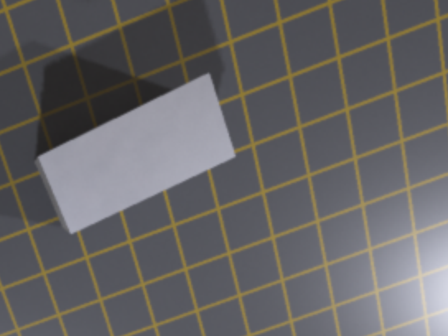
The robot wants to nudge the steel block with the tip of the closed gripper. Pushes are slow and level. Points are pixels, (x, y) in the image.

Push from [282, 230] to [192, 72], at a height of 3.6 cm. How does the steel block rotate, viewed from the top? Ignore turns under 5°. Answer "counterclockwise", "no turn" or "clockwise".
counterclockwise
